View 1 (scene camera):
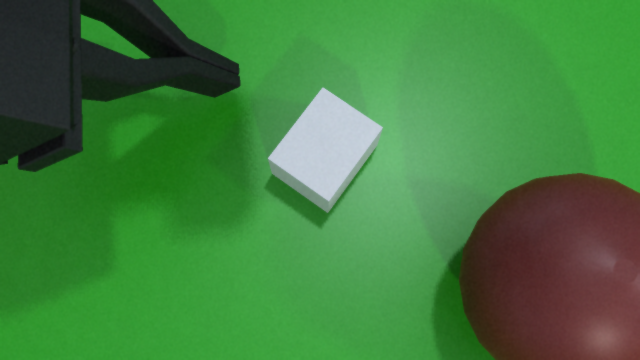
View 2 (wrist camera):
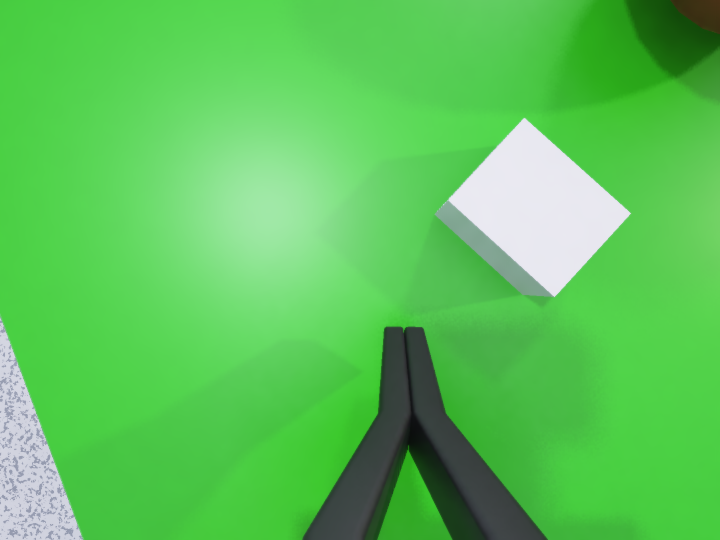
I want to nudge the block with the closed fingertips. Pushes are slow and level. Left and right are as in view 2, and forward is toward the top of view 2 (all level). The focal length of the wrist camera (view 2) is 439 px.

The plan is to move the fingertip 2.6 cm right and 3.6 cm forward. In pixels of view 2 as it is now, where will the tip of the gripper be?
[499, 209]

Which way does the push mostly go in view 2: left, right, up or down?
up

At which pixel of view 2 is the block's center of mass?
[523, 213]

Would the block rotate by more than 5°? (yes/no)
yes

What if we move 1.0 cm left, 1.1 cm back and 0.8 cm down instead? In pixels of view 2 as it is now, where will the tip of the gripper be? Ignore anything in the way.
[364, 384]

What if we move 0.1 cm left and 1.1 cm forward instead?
[396, 307]

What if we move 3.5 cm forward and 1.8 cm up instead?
[408, 201]
